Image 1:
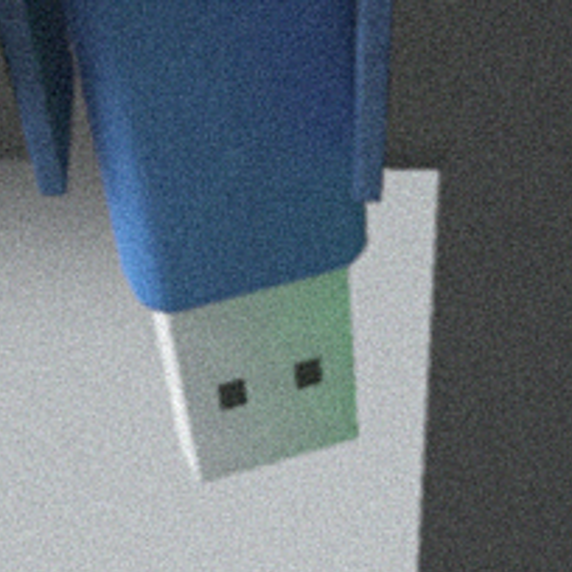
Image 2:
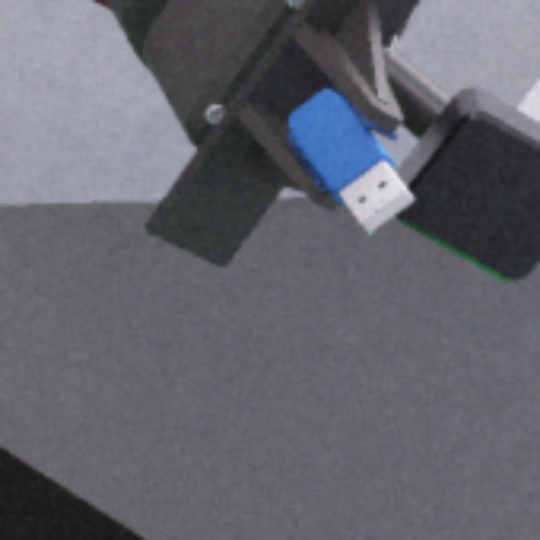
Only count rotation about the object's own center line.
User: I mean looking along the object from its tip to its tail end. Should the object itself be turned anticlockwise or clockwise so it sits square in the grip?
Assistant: Anticlockwise
